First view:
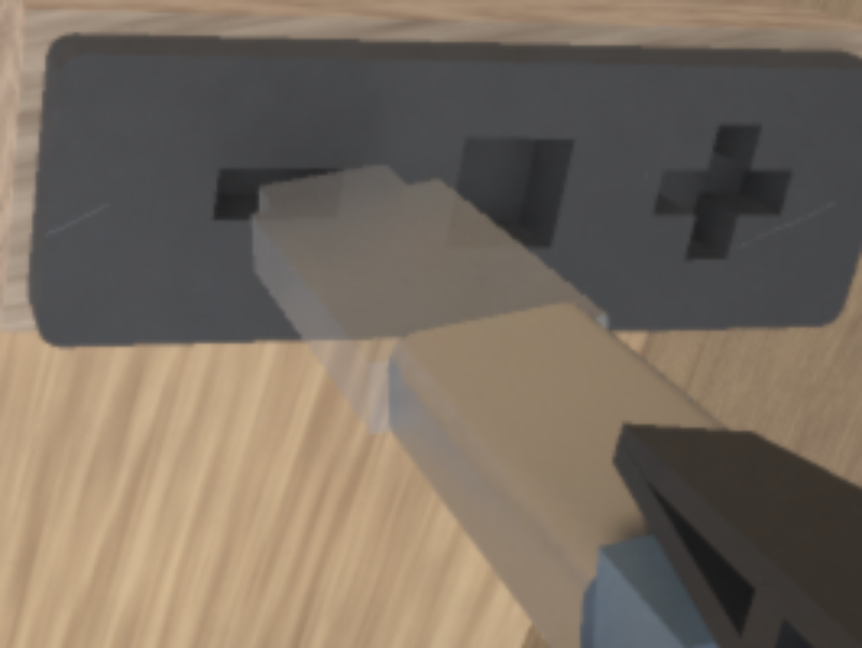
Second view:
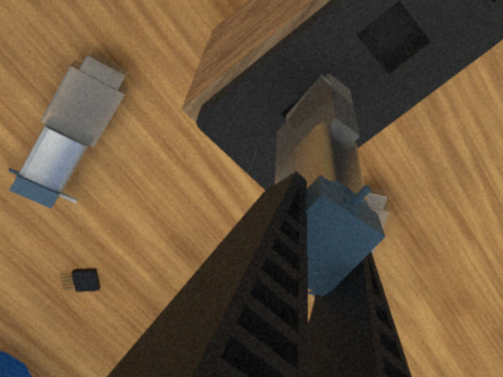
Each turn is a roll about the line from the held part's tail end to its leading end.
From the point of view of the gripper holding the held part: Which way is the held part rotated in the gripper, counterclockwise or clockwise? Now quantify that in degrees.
Counterclockwise, 10.7°
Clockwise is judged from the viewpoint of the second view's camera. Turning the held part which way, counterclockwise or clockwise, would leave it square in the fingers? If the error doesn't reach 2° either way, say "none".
Clockwise
